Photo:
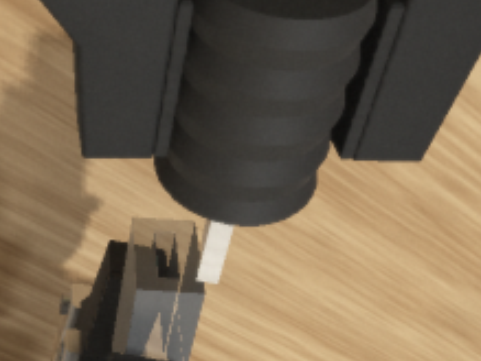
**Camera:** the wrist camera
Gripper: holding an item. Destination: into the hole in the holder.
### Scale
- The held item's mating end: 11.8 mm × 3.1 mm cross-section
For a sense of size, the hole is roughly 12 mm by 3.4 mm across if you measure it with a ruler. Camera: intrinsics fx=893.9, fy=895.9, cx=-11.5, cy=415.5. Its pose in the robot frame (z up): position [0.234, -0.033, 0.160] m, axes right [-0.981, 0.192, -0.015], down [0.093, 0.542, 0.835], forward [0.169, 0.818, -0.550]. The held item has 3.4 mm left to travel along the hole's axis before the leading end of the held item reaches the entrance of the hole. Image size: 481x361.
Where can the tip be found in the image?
(209, 259)

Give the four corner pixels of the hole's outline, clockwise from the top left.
(154, 230), (175, 231), (180, 277), (158, 276)

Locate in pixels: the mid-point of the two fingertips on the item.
(244, 138)

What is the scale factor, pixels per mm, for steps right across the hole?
6.4

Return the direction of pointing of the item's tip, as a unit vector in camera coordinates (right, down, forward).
[-0.03, 0.68, 0.73]

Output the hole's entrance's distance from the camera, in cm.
14.7 cm

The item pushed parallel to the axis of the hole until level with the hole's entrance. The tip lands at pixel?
(205, 277)

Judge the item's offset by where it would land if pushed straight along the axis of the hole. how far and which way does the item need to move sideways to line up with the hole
6.5 mm left

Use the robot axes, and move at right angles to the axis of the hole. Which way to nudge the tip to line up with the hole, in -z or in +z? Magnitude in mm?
-z, 5.8 mm

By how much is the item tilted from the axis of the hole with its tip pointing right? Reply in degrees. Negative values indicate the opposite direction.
-1

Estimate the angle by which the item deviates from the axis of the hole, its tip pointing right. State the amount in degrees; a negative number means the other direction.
-1

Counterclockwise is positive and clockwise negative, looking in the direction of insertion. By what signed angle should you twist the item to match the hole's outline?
+9°

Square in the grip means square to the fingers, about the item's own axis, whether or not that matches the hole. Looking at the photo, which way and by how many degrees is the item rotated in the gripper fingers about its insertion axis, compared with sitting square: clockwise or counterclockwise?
clockwise, 14°

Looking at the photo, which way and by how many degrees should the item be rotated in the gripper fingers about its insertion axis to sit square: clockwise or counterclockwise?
counterclockwise, 14°

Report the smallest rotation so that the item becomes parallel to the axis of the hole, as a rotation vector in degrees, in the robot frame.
[0, 0, 1]

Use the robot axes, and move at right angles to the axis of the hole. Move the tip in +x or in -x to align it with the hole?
+x

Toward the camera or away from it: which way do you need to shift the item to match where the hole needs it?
Away

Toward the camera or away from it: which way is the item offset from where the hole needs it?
Toward

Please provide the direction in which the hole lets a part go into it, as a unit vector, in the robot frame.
[0.20, 0.96, 0.17]
